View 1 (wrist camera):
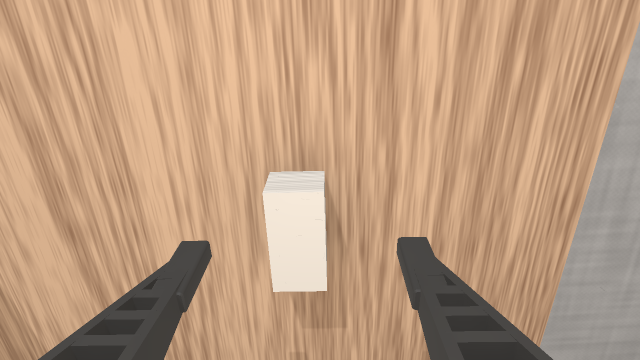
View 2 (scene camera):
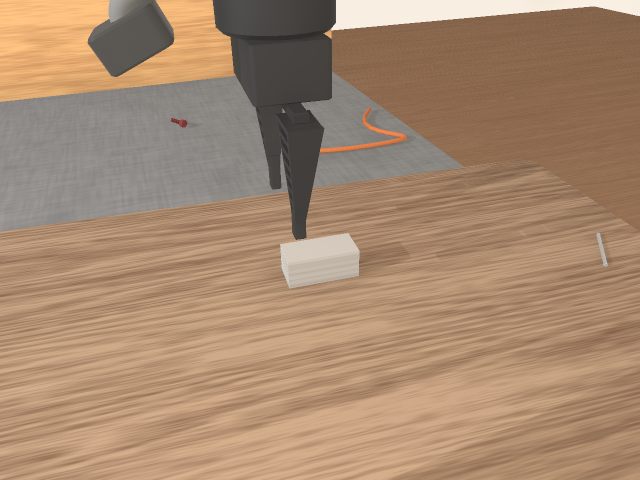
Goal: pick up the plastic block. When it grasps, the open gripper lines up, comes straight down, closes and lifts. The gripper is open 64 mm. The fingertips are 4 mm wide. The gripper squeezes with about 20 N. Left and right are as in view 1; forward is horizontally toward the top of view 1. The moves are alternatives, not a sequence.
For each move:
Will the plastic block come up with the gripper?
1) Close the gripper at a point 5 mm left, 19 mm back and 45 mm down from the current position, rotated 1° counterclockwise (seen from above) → Yes
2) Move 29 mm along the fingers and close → No
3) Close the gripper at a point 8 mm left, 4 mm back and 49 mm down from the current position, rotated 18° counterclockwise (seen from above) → Yes
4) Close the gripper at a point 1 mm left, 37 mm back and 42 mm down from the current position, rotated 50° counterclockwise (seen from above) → No
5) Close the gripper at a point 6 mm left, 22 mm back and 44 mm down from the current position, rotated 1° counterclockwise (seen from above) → Yes
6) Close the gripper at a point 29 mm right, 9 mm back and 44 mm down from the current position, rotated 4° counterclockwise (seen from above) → No
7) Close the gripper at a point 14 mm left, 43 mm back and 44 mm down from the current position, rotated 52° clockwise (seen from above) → No
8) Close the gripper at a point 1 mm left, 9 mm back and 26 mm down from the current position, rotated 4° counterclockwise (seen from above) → No
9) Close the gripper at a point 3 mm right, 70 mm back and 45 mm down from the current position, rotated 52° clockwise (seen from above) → No
